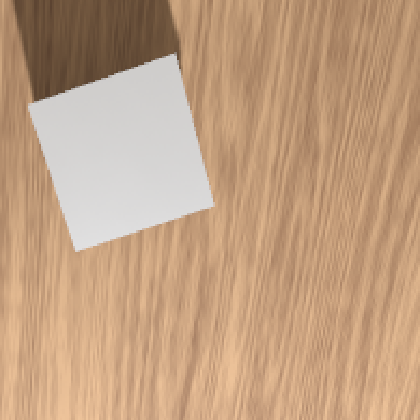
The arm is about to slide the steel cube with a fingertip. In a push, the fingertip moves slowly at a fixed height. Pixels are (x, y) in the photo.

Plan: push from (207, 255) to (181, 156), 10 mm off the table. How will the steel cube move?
It slides, and turns counterclockwise by about 30° (seen from above).
